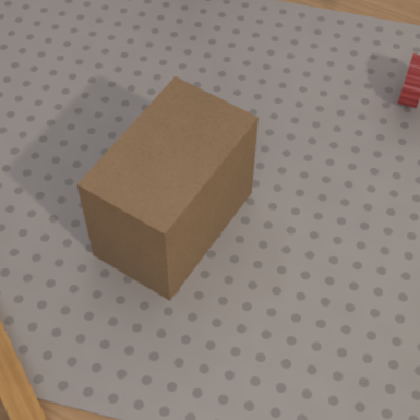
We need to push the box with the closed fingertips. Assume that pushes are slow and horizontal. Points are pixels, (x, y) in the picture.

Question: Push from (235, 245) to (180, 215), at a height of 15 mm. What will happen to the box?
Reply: It slides along with almost no turn.
